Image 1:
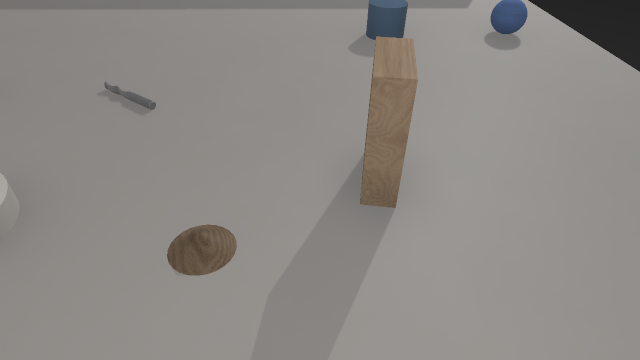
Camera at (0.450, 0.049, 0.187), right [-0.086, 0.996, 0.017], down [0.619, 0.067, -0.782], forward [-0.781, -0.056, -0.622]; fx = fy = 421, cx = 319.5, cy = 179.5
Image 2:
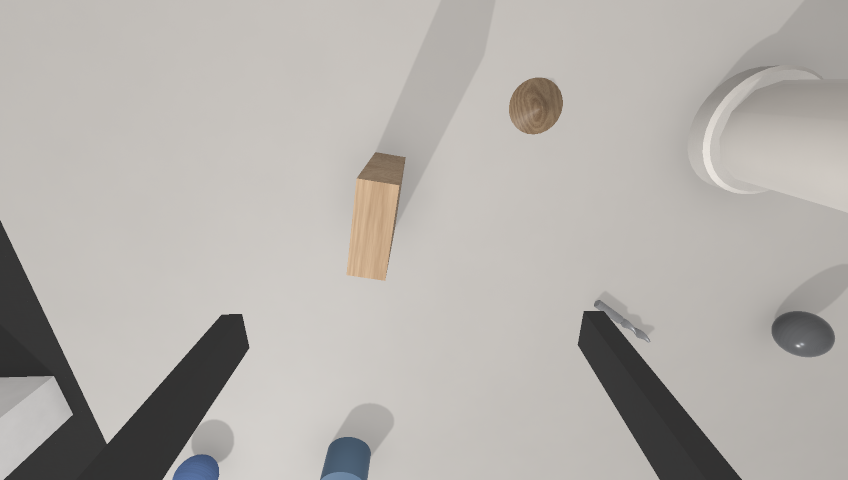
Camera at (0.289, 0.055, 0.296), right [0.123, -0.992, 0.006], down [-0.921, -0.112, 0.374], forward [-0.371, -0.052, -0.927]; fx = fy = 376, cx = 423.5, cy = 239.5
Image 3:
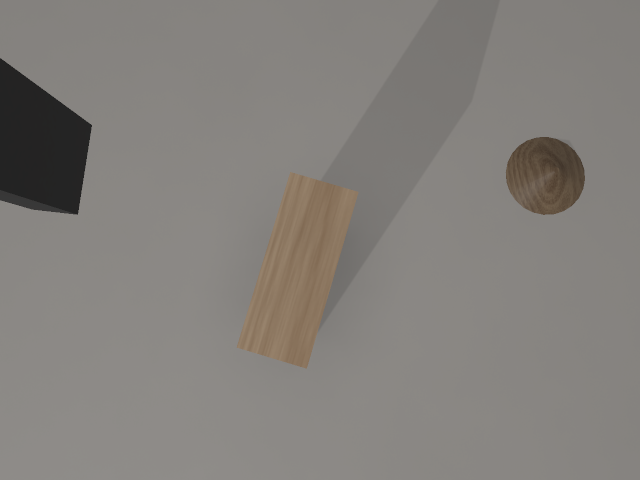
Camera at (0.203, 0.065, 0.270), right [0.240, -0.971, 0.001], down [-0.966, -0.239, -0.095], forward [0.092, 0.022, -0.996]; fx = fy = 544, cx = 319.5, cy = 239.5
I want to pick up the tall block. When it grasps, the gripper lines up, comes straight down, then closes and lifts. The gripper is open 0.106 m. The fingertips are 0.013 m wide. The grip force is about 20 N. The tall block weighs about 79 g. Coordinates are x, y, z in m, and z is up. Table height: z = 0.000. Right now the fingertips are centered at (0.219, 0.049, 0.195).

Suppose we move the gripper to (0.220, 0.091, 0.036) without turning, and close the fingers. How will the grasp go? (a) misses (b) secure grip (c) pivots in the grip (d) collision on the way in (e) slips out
b

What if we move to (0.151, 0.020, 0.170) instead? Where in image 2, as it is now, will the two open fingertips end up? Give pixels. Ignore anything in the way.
(344, 427) and (579, 424)

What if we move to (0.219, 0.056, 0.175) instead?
(250, 296) and (540, 293)
